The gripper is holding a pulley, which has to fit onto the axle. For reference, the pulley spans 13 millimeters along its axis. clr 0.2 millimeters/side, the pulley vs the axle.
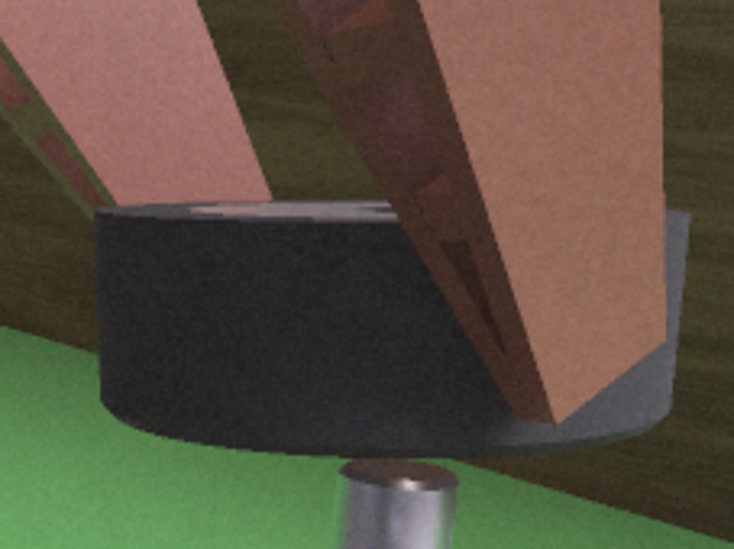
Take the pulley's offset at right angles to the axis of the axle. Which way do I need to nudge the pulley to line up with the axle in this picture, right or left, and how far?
Right, 1.9 mm
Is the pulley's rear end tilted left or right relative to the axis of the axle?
Left
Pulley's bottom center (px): (380, 408)
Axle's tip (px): (399, 468)
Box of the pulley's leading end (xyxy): [102, 370, 668, 461]
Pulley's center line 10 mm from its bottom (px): (385, 260)
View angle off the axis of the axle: 79°
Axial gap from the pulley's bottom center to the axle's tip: 4.3 mm
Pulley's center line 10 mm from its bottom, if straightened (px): (397, 260)
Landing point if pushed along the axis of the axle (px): (373, 468)
